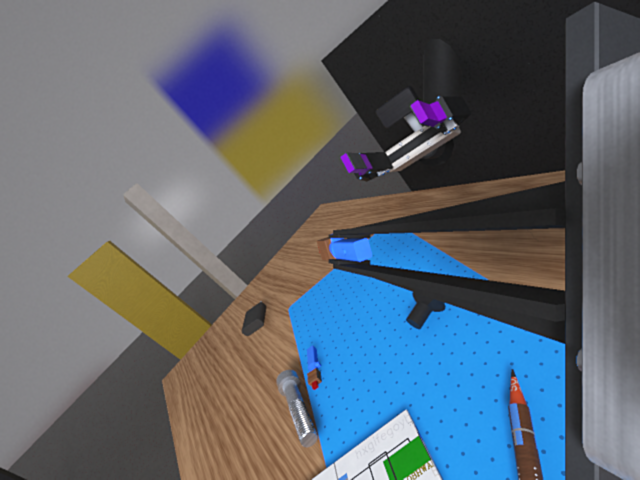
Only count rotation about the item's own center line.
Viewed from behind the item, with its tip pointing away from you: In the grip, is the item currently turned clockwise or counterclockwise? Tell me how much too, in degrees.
Counterclockwise, 18°
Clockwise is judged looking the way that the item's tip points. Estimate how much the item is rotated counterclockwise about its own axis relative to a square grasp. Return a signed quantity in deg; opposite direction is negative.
18
